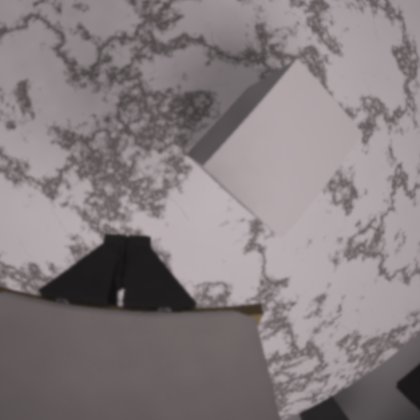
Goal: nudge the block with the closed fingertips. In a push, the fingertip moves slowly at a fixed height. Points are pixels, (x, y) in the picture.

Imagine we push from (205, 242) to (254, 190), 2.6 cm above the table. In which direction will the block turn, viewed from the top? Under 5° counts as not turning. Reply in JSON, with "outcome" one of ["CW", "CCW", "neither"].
{"outcome": "CCW"}
